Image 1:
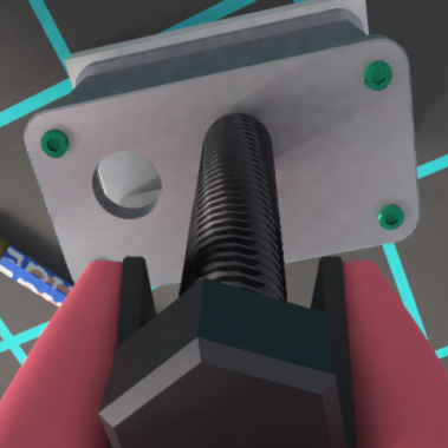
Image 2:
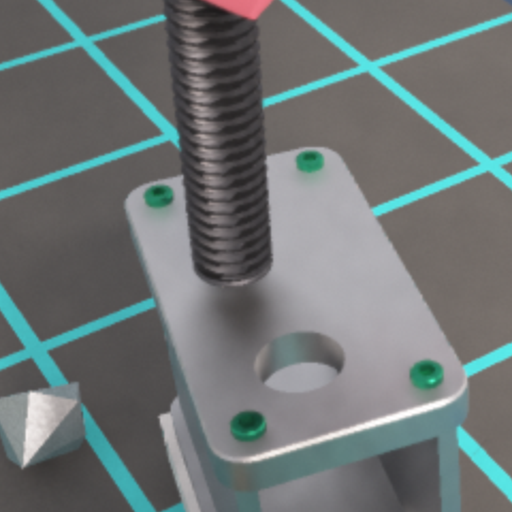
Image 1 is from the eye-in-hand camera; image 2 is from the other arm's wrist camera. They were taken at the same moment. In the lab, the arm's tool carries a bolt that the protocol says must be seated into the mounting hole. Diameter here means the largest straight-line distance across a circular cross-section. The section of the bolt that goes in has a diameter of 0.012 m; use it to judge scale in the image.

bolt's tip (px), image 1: (237, 146)
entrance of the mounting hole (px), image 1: (127, 186)
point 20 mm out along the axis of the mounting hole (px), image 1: (110, 226)
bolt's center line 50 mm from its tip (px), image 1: (233, 290)
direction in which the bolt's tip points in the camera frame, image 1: [0.01, -0.56, 0.83]
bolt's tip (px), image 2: (233, 264)
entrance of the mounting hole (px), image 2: (300, 361)
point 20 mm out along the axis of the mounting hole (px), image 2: (285, 248)
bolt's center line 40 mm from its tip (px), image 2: (212, 24)
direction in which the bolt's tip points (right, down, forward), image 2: [-0.07, 0.77, 0.64]
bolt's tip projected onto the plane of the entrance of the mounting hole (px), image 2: (235, 280)
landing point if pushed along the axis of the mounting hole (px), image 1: (237, 141)
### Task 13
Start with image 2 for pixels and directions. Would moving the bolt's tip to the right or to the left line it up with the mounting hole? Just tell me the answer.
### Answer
right
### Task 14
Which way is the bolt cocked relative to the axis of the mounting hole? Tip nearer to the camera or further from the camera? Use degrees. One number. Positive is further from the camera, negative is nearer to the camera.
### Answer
1.0
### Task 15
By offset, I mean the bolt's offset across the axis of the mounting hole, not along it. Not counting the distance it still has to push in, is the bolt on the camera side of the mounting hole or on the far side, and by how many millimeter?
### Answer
On the far side, 20.0 mm.
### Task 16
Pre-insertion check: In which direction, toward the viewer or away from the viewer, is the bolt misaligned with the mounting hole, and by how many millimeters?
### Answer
Away from the viewer, 20.0 mm
